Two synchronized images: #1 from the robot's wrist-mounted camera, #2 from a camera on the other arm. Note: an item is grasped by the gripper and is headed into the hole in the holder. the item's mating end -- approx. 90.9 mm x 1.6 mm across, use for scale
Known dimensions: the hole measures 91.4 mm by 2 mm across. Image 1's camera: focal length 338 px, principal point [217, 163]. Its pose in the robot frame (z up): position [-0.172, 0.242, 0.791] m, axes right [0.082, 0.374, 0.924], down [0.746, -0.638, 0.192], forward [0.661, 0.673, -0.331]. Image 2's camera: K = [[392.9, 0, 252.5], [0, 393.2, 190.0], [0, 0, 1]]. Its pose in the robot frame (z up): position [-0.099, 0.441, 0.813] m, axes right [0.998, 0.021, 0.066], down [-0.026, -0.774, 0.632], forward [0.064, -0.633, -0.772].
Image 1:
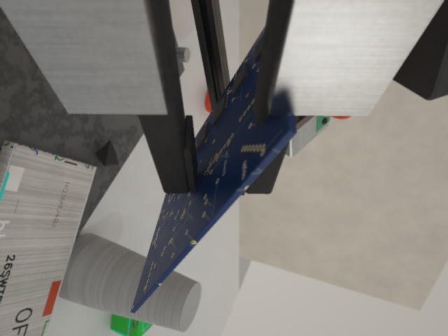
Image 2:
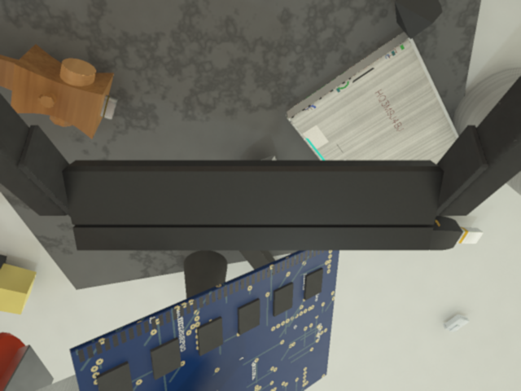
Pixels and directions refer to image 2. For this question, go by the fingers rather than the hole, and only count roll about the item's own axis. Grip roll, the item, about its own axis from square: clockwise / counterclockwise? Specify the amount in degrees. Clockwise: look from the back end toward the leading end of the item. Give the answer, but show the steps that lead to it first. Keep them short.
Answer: Across its leading end, its midline runs from [80, 346] to [335, 236]
Square in the fingers, that would run from [79, 294] to [372, 266]
So it's rolled about 28° clockwise
So: 28° clockwise
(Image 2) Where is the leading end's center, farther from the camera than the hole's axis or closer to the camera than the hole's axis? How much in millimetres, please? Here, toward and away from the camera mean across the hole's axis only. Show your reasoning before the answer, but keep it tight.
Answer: Image 2: leading end at [233, 279], hole at [253, 243]
Image 1: leading end at [215, 108], hole at [218, 104]
Let g be the gap along the axis, d the offset away from image 2's camera, and s the offset to the right in image 2
s ≈ -5.7 mm
In image 2 it looks 10.5 mm out along the axis: 0.87 g - 0.49 d - 0.01 s = 10.5
In image 1 it looks -1.2 mm across the axis (right is positive): -0.97 d + 0.24 s = -1.2
Solving: g = 11.9 mm, d = -0.2 mm
So: 0.2 mm closer
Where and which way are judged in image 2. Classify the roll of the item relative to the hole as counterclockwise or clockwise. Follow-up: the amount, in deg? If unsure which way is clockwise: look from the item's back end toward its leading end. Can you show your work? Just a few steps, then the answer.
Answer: Across its leading end, its midline runs from [80, 346] to [335, 236]
Matched to the hole, that would run from [86, 279] to [380, 280]
So it's rolled about 36° clockwise
So: 36° clockwise
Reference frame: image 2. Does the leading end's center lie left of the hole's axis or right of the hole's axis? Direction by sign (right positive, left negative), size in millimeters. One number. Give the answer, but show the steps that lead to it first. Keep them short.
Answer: Leading end at [233, 279], hole at [253, 243]
Gap along the axis ≈ 11.8 mm
Pushed straight in, it lands at [232, 244]
Its miss has a component of 20.1 px left
Scale that way ≈ 3.54 px/mm
Offset = 20.1 / 3.54 = 5.7 mm
So: -5.7
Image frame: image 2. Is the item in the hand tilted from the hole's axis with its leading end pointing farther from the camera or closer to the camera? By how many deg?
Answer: 1° closer
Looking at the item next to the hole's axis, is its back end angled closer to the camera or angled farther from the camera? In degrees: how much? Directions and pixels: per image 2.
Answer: 1° farther
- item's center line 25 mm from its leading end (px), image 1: [207, 147]
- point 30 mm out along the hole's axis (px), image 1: [212, 147]
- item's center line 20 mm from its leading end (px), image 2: [234, 332]
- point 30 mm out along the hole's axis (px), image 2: [253, 328]
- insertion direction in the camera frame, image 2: [0.00, -0.93, -0.37]
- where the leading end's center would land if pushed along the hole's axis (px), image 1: [217, 93]
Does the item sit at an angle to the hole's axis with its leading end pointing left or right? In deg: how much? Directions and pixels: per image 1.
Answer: 1° right
